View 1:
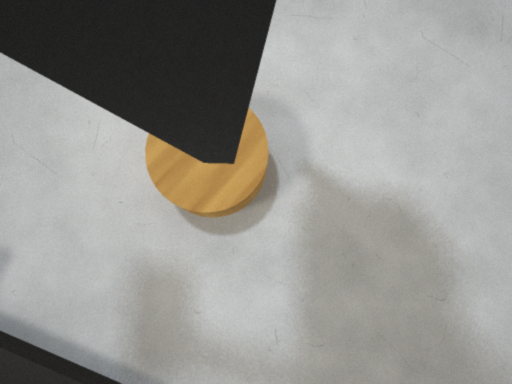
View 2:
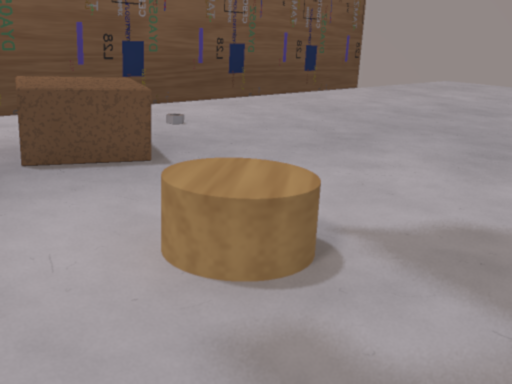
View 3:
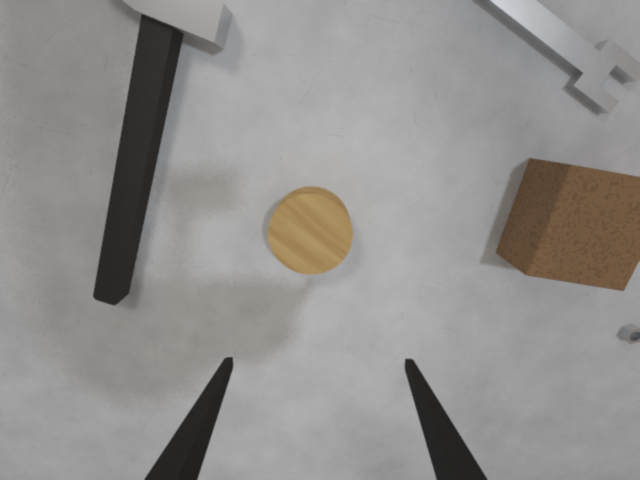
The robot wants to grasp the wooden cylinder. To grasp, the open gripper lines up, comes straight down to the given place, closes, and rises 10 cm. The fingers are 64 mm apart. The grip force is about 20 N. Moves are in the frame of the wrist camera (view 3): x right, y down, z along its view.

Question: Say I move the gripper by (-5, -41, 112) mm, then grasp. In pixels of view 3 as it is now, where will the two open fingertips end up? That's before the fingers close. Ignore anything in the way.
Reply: (266, 246) and (357, 246)

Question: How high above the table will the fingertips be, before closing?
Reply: 9 mm

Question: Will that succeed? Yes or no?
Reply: Yes

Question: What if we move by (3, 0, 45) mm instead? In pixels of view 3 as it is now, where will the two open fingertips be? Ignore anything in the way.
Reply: (262, 329) and (388, 330)

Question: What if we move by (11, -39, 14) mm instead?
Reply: (267, 254) and (422, 255)

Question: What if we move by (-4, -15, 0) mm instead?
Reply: (221, 321) and (393, 323)

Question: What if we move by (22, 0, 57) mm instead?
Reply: (300, 323) and (418, 324)
